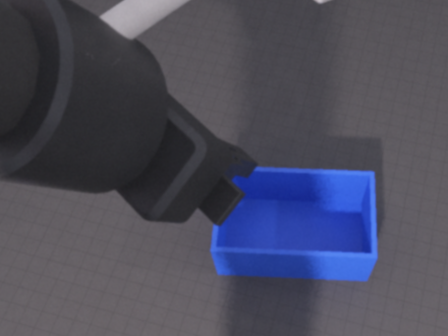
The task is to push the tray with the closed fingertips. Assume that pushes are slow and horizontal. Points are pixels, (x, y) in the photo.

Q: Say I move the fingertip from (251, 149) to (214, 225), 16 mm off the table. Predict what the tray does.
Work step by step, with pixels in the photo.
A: In the photo, it goes mostly down.
The center of mass is at (294, 227).
The push's line passes left of the center of mass.
Pushing down, left of the center of mass, turns it counterclockwise.
Answer: It slides, and turns counterclockwise by about 40° (seen from above).
